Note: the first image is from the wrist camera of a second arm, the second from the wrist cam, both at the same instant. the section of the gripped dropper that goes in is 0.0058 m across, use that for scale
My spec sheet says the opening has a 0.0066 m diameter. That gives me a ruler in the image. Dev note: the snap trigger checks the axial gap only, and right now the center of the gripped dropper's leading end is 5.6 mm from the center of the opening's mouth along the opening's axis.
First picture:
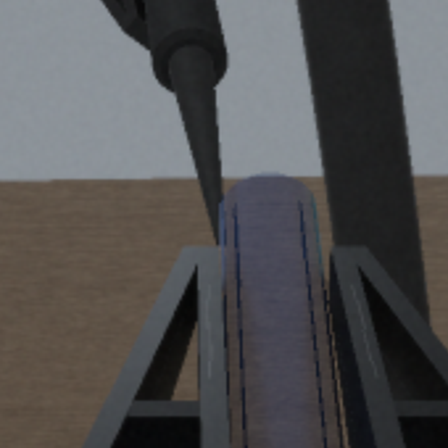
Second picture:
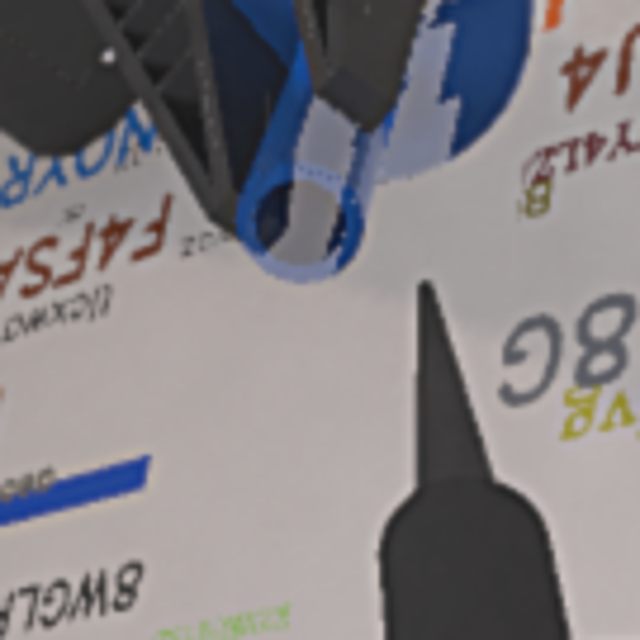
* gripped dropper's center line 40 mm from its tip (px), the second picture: (464, 553)
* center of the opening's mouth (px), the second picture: (300, 223)
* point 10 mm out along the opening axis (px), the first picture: (263, 148)
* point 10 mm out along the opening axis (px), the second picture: (283, 273)
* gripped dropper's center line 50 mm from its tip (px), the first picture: (184, 27)
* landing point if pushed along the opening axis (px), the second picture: (431, 258)
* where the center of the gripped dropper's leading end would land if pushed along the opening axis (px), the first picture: (222, 279)
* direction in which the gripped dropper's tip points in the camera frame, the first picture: [0.08, 0.51, -0.86]
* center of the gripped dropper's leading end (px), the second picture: (425, 287)
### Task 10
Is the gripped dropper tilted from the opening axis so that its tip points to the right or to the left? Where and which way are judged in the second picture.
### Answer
left
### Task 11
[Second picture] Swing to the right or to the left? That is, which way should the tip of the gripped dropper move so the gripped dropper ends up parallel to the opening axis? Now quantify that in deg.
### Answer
right, 7.0°
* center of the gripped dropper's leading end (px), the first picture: (221, 242)
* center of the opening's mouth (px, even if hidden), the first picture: (267, 210)
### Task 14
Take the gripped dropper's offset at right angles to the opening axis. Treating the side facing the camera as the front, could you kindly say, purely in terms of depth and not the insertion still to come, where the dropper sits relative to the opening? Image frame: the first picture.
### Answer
Behind it
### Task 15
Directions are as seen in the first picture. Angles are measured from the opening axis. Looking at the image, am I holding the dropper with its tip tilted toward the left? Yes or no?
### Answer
No
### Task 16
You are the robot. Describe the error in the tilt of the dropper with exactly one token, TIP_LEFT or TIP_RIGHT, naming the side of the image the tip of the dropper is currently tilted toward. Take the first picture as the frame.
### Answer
TIP_RIGHT
